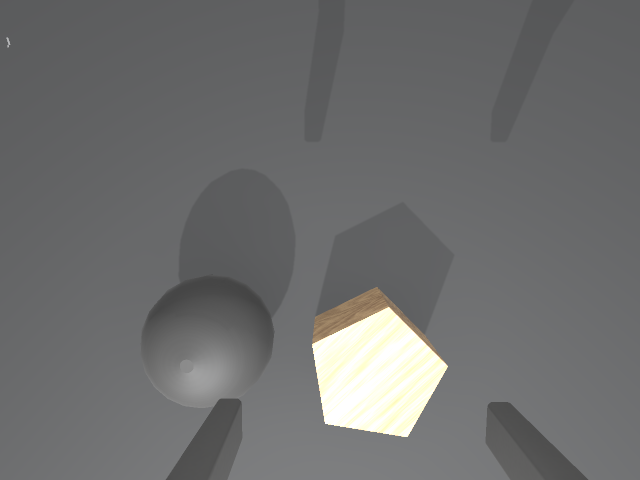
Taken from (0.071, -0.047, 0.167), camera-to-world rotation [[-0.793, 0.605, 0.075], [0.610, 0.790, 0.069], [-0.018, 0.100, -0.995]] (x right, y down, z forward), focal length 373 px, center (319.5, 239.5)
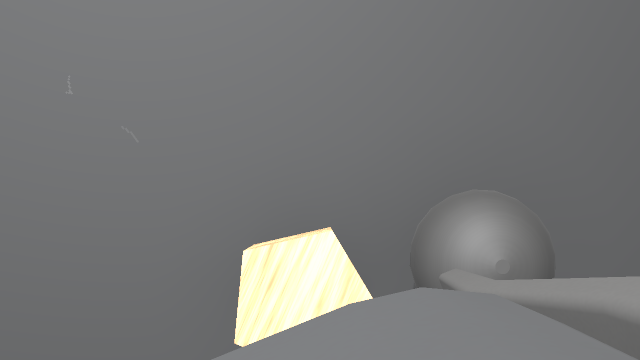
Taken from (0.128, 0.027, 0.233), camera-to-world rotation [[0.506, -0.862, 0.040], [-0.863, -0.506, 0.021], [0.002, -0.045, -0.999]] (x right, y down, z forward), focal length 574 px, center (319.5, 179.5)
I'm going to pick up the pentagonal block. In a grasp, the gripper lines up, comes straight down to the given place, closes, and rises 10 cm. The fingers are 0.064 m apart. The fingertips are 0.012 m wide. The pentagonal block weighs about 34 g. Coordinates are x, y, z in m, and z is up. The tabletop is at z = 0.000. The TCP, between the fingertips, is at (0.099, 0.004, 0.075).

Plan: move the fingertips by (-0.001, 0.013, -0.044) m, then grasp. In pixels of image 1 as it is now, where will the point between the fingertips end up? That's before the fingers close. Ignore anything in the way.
(374, 378)

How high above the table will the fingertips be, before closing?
0.031 m

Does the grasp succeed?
Yes
